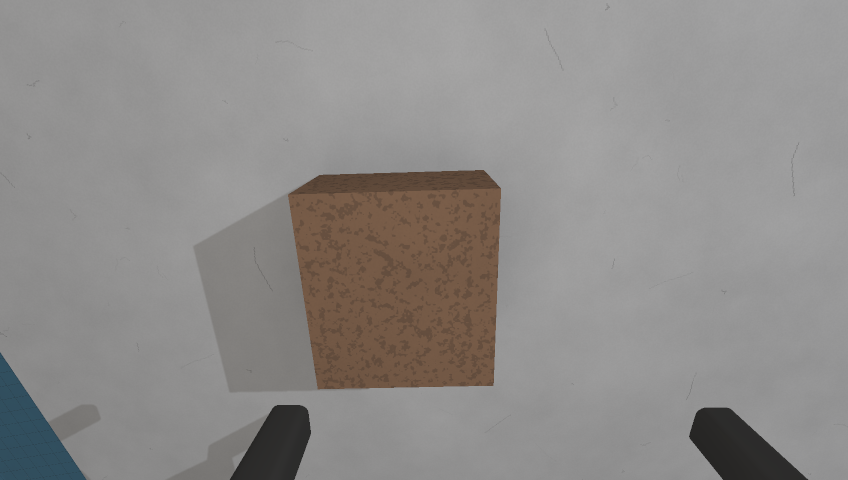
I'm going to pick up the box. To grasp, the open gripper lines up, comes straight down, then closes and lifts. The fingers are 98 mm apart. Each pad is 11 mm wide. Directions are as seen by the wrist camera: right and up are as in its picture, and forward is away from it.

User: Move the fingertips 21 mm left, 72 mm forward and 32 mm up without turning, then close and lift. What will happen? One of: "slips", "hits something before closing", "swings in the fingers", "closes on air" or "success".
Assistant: success
